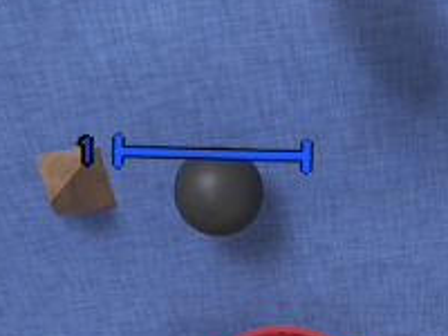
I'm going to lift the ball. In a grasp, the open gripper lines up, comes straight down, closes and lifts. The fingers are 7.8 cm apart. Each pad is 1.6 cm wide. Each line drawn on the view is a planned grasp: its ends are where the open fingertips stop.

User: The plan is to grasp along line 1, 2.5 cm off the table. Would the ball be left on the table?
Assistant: Yes
